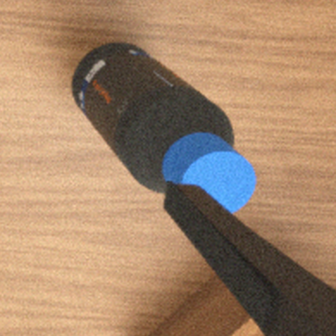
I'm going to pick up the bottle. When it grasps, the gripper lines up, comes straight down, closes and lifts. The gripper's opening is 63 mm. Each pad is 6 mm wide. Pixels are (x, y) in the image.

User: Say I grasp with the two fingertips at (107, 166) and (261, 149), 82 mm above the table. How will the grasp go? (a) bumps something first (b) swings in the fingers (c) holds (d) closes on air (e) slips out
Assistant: c
